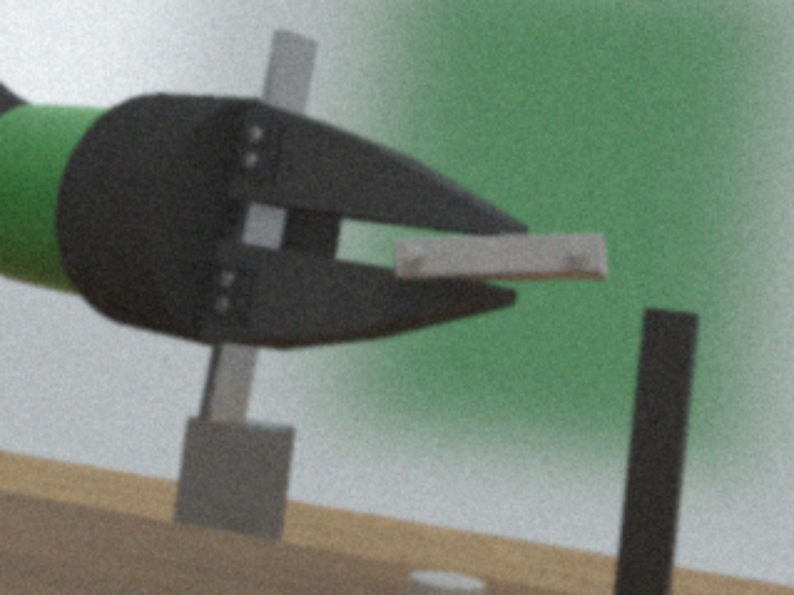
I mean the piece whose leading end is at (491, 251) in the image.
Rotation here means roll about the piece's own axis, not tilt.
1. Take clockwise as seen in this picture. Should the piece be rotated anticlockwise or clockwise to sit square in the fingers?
clockwise
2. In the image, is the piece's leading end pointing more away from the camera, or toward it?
toward
